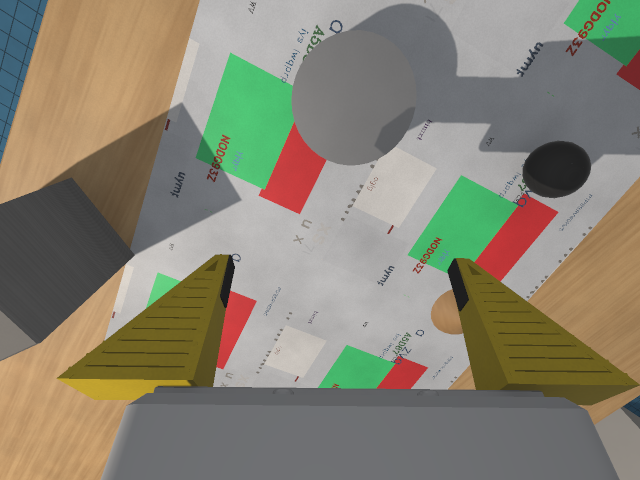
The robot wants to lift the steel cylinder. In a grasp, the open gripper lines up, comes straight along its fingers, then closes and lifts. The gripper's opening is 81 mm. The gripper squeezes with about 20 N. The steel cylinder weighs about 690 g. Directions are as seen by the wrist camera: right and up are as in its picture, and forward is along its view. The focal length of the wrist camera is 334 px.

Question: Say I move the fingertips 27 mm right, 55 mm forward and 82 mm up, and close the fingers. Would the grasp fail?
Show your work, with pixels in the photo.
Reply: Open fingertips: (310, 101) and (461, 105)
Their height above the table: 16 mm
Way in: a finger hits the steel cylinder at (302, 125).
Answer: Yes.
